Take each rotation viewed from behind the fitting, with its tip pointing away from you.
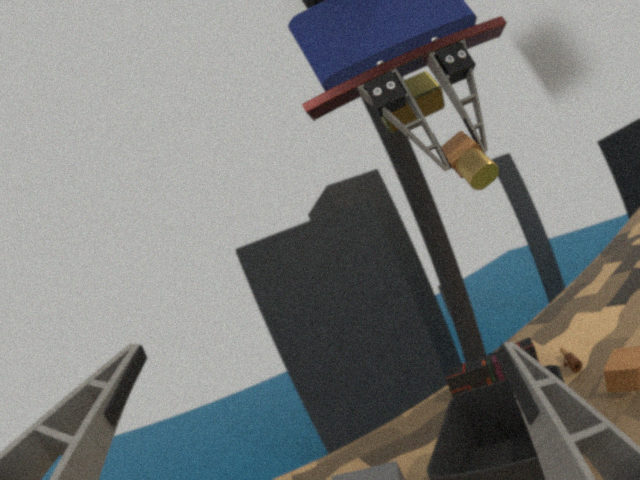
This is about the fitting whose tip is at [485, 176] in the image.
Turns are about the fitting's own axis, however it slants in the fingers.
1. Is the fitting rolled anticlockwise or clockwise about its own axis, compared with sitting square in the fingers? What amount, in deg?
Clockwise, 18°
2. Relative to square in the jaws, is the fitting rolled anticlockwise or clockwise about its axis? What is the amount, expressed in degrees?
Clockwise, 18°
